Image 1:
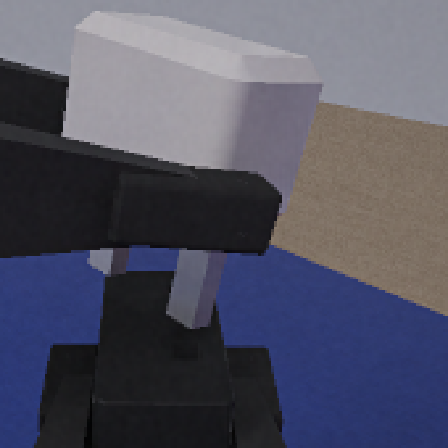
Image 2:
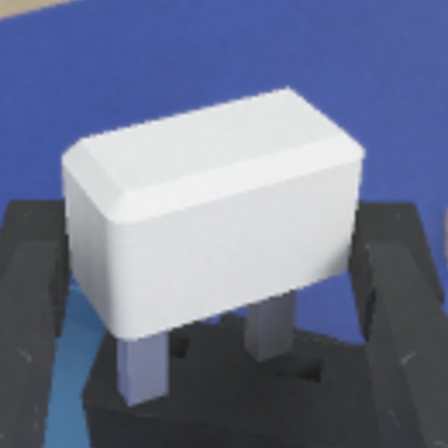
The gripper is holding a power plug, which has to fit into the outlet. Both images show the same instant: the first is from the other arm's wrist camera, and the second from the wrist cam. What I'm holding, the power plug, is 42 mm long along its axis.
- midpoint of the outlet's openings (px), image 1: (183, 319)
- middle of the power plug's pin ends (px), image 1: (144, 294)
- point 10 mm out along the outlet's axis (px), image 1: (186, 265)
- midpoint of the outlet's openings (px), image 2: (232, 355)
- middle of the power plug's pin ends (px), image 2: (206, 372)
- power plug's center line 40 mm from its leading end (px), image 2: (212, 148)
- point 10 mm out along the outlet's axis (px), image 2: (233, 315)
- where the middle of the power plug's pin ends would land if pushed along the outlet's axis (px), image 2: (207, 385)
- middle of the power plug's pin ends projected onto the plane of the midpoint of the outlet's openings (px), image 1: (144, 312)
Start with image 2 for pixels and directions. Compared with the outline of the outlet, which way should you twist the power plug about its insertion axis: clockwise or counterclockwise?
Twist it clockwise.
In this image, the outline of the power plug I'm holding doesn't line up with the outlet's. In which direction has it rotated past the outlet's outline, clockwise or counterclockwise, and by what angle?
Counterclockwise, 40°.
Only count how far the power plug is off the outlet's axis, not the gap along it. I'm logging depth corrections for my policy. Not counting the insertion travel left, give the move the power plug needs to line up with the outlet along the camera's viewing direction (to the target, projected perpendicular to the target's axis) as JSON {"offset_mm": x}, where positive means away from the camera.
{"offset_mm": 6.1}
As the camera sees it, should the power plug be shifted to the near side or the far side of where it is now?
the far side
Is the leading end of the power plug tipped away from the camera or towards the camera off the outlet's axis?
towards
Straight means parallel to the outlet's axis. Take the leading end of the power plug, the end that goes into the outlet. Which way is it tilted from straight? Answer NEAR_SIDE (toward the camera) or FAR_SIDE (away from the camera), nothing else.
NEAR_SIDE
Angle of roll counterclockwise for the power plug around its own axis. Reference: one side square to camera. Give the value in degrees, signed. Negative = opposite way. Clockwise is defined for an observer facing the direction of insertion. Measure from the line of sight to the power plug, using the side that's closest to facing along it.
29
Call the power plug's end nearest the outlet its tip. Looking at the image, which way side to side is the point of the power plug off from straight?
Left
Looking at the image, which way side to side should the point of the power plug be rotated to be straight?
Right
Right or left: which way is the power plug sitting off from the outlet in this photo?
left
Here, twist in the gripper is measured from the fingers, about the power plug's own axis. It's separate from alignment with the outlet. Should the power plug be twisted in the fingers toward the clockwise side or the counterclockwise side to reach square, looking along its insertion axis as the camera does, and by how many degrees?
the clockwise side, 27 degrees
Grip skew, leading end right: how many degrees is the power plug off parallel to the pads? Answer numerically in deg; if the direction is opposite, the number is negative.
0
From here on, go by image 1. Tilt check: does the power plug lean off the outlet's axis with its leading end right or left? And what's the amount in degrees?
left, 9°
